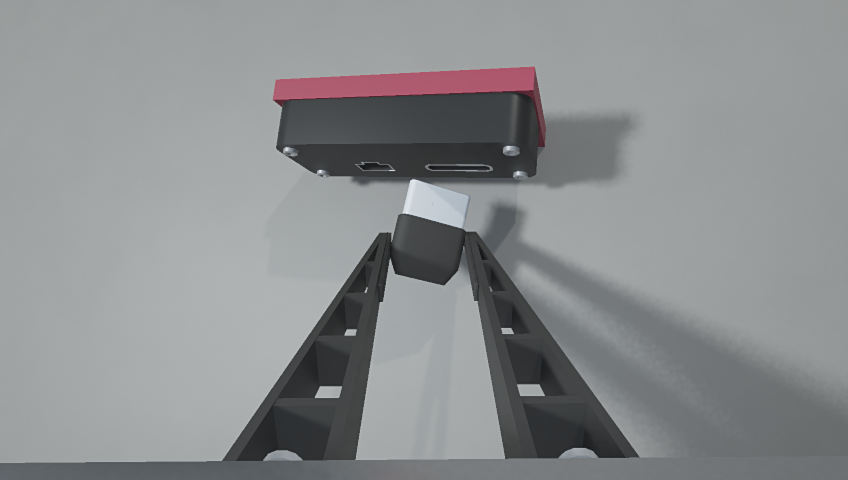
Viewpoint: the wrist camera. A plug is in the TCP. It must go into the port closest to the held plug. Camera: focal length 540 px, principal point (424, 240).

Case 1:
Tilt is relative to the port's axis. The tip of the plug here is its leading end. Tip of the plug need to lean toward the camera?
No
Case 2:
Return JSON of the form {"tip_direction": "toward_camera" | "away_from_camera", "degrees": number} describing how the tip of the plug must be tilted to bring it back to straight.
{"tip_direction": "away_from_camera", "degrees": 4}
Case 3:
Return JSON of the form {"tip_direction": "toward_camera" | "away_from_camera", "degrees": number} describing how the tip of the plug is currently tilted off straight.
{"tip_direction": "toward_camera", "degrees": 4}
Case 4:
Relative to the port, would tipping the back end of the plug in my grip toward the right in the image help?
Yes
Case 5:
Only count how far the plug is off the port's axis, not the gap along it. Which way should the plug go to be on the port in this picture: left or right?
right
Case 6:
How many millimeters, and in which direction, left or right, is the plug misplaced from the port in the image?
5.4 mm, left
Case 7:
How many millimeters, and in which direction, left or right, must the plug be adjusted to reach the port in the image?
5.4 mm, right
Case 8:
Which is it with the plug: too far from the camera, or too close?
Too close to the camera, 6.0 mm.
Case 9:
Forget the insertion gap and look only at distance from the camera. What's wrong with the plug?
Too close to the camera.
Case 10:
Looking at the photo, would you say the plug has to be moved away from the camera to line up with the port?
Yes
